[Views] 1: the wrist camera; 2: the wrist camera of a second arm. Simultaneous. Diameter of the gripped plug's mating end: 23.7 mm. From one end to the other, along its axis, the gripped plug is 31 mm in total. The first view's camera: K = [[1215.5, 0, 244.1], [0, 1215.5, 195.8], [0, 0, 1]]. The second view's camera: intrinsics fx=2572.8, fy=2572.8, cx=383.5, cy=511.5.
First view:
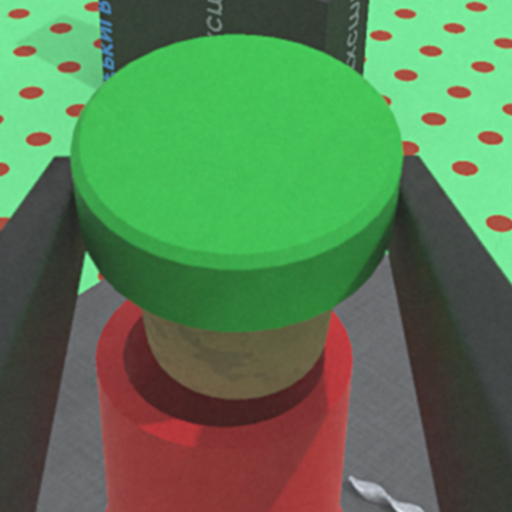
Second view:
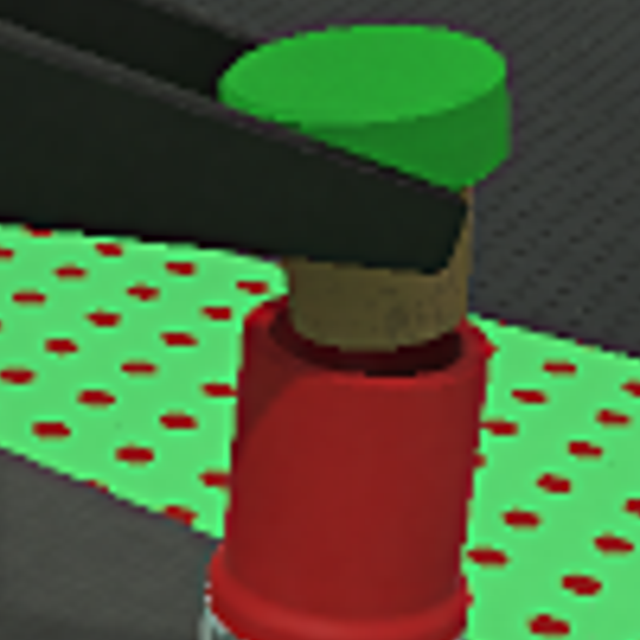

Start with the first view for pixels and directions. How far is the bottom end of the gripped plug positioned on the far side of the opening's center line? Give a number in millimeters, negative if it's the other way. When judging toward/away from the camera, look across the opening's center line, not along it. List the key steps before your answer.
The first view: lower end at (237,323), opening at (224,351)
The second view: lower end at (379,312), opening at (367,336)
Let g be the gap along the axis, d the offset away from the first view's camera, and s the offset to the right in the first view
s ≈ 1.5 mm
In the first view it looks 3.3 mm out along the axis: 0.72 g + 0.7 d = 3.3
In the second view it looks 1.1 mm across the axis (right is positive): 0.98 d + 0.21 s = 1.1
Solving: g = 3.8 mm, d = 0.8 mm
Answer: 0.8

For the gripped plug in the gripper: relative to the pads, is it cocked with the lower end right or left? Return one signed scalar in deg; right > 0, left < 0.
0

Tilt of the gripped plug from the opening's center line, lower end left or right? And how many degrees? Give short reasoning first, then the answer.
Lower end at (237,323)
30 mm back along its center line: (236,139)
If it were straight, that would be at (239,107)
The difference has a component of 3.0 px left
At about 9.88 px/mm, that's 3.0 / 9.88 = 0.3 mm
Its upper end leans asin(0.3 / 30) = 1° that way, so its lower end points right
Answer: right, 1 degree

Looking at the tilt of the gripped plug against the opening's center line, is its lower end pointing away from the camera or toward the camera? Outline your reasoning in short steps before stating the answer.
If it were straight, the gripped plug would be seen about 47° from end-on
It's seen about 37° from end-on
Its upper end leans 47 - 37 = 10° toward the camera, so its lower end points away from the camera
Answer: away
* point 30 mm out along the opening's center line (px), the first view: (225,142)
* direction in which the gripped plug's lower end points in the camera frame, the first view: [0.00, 0.68, 0.73]
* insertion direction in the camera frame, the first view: [-0.01, 0.80, 0.60]
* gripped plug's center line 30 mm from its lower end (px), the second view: (362,72)
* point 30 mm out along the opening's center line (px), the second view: (394,99)
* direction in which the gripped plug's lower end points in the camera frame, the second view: [0.07, 0.88, 0.47]
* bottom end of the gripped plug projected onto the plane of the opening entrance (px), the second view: (376,341)
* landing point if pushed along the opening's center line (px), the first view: (236,346)

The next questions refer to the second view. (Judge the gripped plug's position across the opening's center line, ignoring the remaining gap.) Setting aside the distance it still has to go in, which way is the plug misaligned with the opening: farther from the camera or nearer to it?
Nearer
